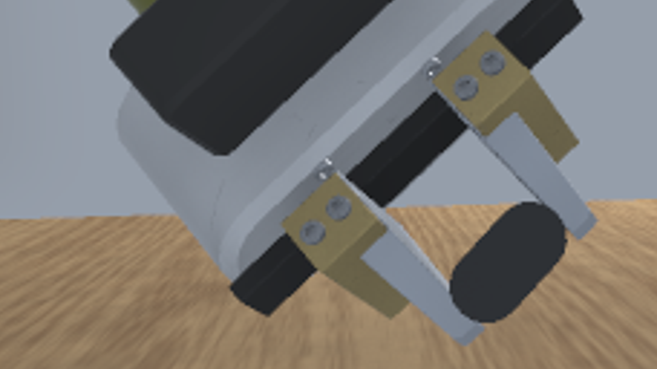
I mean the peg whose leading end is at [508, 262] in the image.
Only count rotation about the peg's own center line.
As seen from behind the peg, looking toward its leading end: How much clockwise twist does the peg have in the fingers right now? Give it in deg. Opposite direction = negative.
4

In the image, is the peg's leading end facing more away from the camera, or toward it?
Toward

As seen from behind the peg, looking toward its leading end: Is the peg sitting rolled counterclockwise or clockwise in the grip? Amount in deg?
Clockwise, 4°

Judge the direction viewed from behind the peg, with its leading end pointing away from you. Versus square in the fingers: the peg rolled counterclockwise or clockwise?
Clockwise
